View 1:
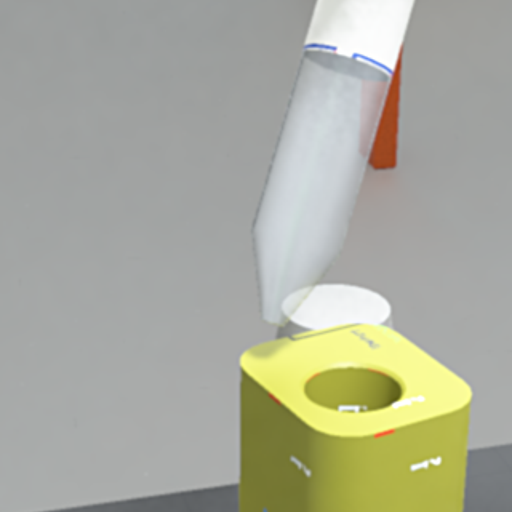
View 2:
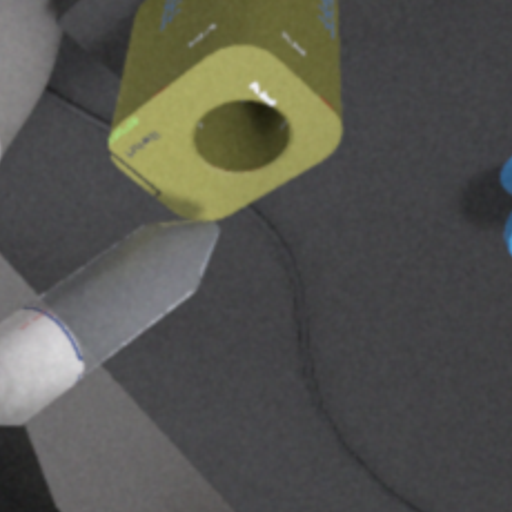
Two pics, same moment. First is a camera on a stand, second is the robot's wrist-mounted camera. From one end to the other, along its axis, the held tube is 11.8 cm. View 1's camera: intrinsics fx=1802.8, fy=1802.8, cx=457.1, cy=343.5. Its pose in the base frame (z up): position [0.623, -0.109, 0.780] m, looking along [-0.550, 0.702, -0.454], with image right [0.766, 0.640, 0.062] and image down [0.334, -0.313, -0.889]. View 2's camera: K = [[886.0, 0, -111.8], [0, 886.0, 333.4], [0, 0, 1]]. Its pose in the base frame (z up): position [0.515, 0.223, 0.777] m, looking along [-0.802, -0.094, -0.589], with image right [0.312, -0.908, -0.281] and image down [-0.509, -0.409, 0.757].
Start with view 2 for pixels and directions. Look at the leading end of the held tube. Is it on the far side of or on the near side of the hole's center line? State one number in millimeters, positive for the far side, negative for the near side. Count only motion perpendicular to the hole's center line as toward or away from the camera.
19
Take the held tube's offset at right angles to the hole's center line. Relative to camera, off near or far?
Far
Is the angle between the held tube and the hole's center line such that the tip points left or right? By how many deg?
32 deg right
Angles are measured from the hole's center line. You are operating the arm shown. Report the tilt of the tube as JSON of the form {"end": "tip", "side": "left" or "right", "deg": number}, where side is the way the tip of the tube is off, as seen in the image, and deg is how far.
{"end": "tip", "side": "right", "deg": 32}
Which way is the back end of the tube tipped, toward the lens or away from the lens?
Toward the lens
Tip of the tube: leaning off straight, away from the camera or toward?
Away
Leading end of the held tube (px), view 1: (272, 323)
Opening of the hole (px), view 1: (353, 386)
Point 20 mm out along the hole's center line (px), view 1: (356, 303)
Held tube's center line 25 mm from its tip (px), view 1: (304, 212)
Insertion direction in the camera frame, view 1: [-0.06, 0.89, 0.45]
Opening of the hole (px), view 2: (240, 139)
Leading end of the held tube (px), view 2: (210, 227)
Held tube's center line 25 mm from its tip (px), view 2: (145, 274)
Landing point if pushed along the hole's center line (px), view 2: (213, 200)
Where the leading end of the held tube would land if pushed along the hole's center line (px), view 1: (271, 365)
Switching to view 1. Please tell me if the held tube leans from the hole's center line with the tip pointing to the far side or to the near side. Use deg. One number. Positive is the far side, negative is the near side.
-31
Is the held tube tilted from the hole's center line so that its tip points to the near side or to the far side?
Near side
